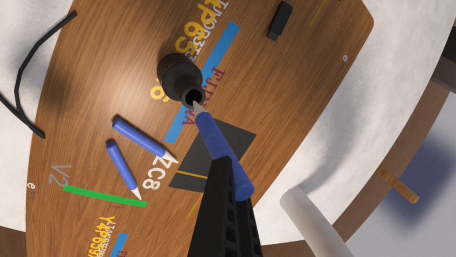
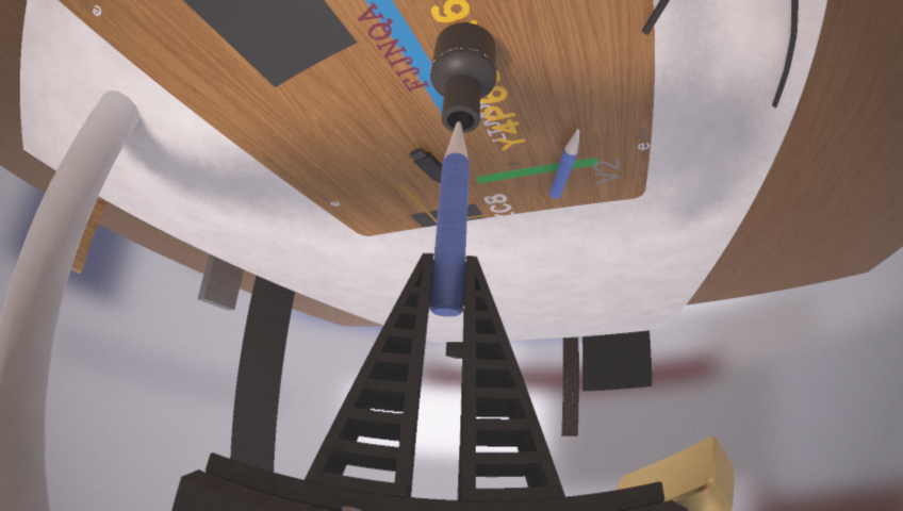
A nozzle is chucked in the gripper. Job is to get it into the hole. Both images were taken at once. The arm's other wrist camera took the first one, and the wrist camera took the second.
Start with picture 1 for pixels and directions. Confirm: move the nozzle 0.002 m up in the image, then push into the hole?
Not yet. Tilt the nozzle's back end 3 degrees right, pivoting on its leading end. Then make that move, and push it straight in.
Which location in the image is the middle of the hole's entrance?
(193, 97)
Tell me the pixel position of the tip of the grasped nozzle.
(194, 101)
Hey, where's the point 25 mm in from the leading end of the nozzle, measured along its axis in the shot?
(202, 118)
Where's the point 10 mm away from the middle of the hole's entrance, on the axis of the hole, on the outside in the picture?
(197, 103)
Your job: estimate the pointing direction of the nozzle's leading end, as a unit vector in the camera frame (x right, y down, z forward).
[-0.36, -0.52, 0.77]
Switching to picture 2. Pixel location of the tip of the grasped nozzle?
(458, 123)
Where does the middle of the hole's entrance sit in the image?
(460, 120)
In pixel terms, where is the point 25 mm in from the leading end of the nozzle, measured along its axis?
(456, 159)
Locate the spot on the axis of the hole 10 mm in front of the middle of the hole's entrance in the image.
(459, 134)
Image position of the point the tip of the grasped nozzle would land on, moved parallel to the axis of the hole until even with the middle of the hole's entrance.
(459, 118)
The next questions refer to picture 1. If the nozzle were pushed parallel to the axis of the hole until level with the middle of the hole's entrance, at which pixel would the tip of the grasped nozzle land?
(192, 99)
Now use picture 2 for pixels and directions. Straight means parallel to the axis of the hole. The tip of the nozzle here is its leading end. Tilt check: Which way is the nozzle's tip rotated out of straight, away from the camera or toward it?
The tip is rotated 3° away from the camera.
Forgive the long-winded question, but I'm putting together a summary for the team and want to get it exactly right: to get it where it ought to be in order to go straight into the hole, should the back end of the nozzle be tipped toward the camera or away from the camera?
Away
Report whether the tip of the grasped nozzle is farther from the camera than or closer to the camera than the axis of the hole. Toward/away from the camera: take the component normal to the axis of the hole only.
Closer
